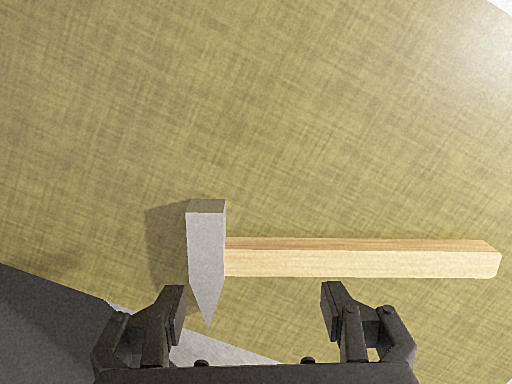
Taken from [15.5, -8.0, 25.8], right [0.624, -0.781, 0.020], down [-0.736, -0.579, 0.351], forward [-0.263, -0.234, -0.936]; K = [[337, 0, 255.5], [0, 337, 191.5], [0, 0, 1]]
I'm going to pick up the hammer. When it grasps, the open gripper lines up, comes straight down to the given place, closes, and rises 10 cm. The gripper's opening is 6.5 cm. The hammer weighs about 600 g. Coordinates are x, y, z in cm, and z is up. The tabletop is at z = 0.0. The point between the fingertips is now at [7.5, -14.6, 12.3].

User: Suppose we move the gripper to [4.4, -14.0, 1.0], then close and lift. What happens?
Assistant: It's held firmly, and lifts cleanly.

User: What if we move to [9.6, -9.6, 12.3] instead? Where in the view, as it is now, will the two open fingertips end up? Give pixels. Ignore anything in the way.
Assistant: [117, 206] and [268, 203]

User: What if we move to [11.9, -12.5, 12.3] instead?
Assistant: [202, 204] and [352, 201]

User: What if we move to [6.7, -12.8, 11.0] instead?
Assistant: [151, 272] and [278, 269]

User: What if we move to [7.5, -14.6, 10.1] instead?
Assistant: [193, 270] and [312, 267]

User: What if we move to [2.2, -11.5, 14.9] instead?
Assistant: [44, 378] and [195, 374]

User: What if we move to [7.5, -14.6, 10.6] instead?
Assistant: [190, 276] and [313, 273]

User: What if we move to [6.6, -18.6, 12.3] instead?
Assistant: [239, 346] and [364, 343]

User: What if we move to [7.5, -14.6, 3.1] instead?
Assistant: [207, 216] and [295, 214]
